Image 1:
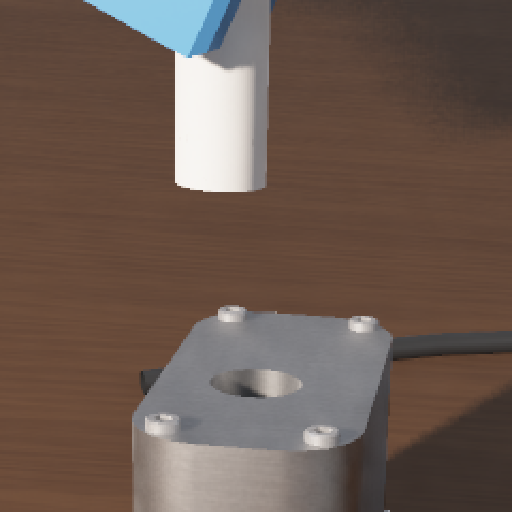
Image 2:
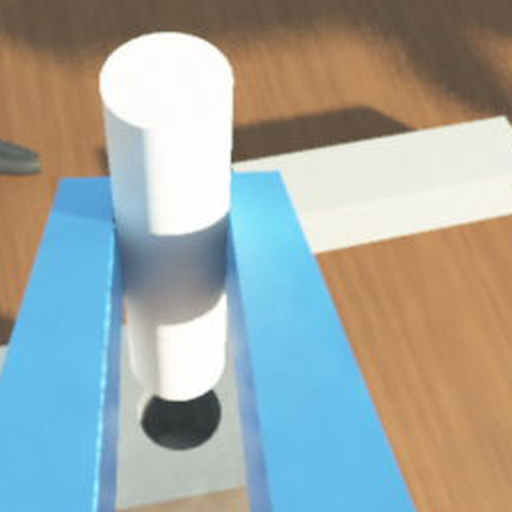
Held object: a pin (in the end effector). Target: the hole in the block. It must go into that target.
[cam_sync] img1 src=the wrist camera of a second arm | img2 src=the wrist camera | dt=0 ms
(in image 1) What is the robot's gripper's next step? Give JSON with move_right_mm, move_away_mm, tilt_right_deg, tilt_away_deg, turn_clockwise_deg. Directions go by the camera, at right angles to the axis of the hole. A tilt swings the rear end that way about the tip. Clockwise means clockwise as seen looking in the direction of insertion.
{"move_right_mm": 5.6, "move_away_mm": -2.0, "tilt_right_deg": -1, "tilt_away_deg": 0, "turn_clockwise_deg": 0}
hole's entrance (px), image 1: (255, 383)
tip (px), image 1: (220, 182)
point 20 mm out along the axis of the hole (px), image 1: (257, 254)
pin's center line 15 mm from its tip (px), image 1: (221, 76)
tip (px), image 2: (177, 357)
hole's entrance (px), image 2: (179, 411)
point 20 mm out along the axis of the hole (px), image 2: (177, 355)
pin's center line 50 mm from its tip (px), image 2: (168, 129)
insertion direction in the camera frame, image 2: [0.03, 0.57, 0.82]
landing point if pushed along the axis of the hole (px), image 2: (180, 444)
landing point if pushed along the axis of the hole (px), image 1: (219, 378)
